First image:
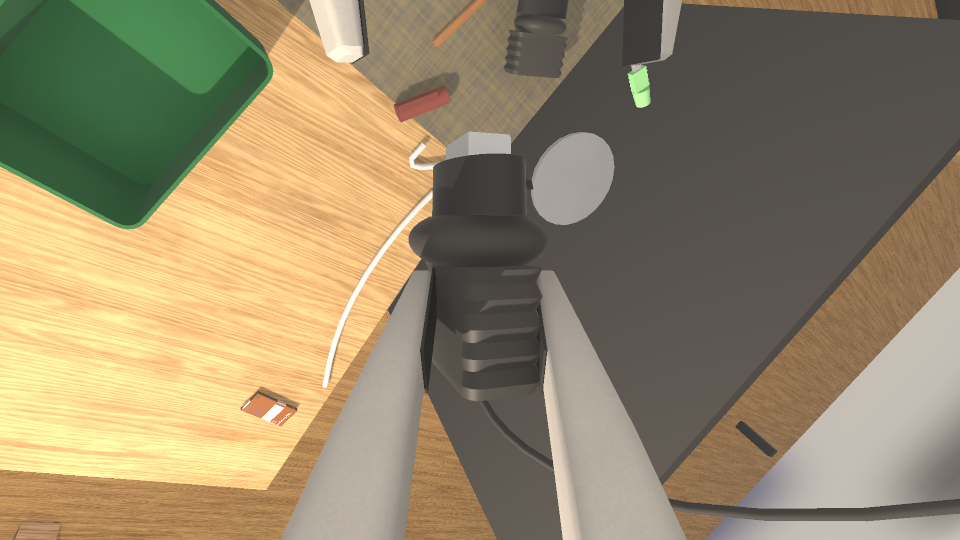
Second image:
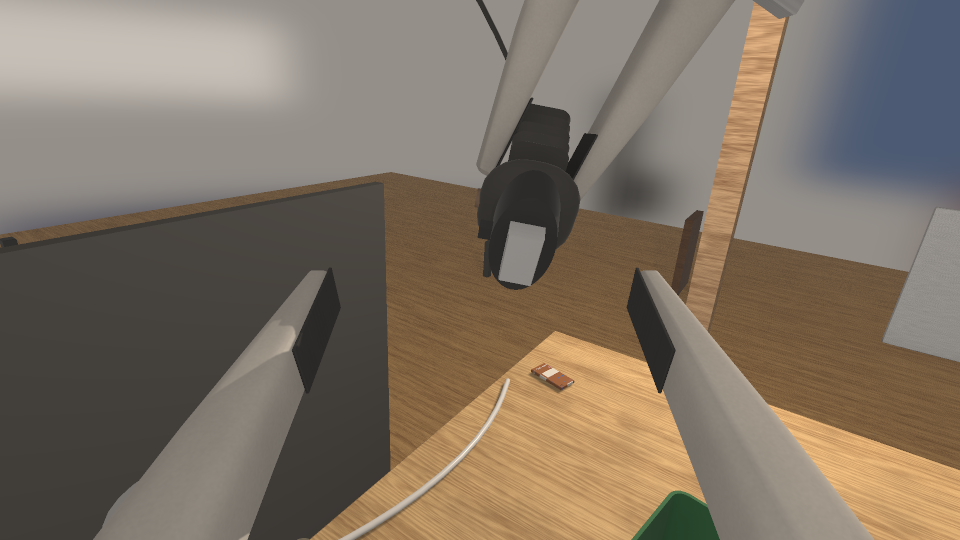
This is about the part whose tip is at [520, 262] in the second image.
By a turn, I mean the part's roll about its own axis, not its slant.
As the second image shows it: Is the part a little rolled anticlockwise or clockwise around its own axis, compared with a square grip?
anticlockwise
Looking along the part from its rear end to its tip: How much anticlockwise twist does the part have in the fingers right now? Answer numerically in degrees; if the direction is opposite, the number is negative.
-19.3
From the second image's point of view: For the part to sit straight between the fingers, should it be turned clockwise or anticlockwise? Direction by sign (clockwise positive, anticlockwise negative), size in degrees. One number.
+19.3
